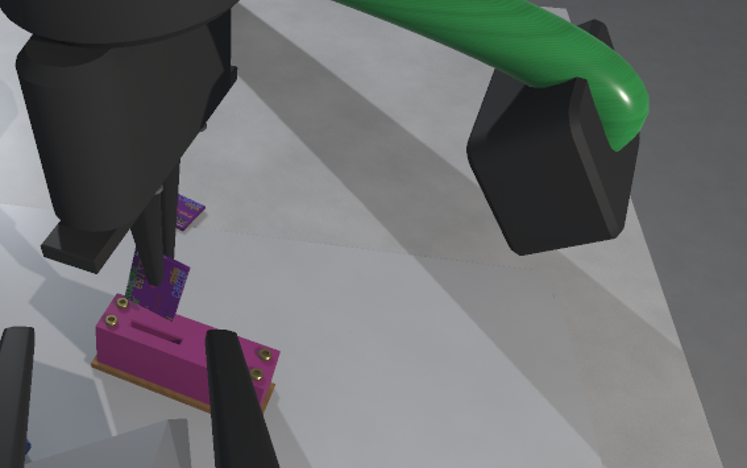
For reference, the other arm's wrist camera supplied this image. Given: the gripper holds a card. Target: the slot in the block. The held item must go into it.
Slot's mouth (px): (155, 332)
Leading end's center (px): (148, 308)
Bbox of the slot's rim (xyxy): [128, 320, 182, 343]
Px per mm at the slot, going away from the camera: 1.7
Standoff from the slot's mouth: 13.3 mm
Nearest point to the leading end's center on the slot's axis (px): (156, 312)
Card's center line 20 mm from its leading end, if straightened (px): (150, 276)
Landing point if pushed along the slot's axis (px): (147, 327)

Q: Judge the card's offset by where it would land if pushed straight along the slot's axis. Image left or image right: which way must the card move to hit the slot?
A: Image right

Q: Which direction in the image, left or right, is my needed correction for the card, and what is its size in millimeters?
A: Right, 3.4 mm

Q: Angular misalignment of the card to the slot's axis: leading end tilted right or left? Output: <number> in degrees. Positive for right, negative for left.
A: -8

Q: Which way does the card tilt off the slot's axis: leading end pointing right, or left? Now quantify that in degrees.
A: 8° left

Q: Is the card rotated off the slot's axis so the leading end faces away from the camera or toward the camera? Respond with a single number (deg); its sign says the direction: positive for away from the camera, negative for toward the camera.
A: -2

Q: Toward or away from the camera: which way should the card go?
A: Toward the camera

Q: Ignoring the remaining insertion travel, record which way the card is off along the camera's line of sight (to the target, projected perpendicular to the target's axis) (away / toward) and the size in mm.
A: Away, 2.2 mm

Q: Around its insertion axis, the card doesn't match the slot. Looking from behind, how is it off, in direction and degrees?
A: Clockwise by 3°

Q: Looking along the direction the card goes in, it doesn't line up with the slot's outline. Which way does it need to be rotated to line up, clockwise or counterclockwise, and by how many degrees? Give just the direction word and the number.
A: counterclockwise 3
